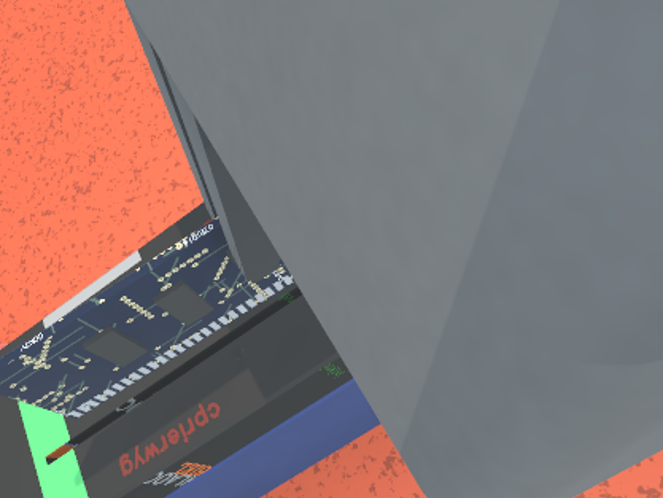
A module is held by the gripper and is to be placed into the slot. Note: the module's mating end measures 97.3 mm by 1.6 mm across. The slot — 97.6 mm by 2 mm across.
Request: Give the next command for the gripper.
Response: Swing the module's tail end 5° to the left and 3° toward the bottom of the picture, pivoting on its leading end. Move the module 15 mm to the left and 7 mm toward the bottom of the picture. Then slide it straight in.
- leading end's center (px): [286, 282]
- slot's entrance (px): [230, 337]
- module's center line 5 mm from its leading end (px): [278, 273]
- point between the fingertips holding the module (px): [239, 243]
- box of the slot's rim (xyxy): [52, 197, 435, 460]
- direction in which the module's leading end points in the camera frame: [0.39, 0.42, 0.82]
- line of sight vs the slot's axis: 29°
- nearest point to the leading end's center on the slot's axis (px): [216, 330]
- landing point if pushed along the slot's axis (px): [297, 291]
